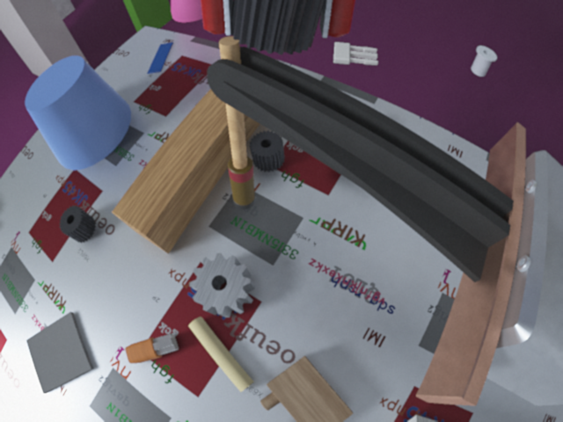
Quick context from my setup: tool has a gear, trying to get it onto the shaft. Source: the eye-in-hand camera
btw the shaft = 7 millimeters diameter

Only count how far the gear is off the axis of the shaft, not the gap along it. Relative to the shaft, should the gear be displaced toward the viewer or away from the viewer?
Away from the viewer
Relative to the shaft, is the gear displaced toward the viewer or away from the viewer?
Toward the viewer
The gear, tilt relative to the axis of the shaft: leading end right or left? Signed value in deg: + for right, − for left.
-8.5
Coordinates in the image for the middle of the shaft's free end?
[229, 40]
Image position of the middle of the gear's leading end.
[271, 34]
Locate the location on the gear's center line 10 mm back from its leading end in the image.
[277, 7]
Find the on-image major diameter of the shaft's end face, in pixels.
20 px
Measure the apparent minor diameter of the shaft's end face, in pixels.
9 px
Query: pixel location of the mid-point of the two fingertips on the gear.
[276, 29]
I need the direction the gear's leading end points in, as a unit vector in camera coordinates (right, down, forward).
[-0.18, 0.54, 0.82]
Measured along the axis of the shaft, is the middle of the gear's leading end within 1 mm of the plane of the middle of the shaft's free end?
No
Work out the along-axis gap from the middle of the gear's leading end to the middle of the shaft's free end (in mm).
6 mm
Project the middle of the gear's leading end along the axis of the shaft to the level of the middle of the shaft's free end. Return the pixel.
[271, 49]
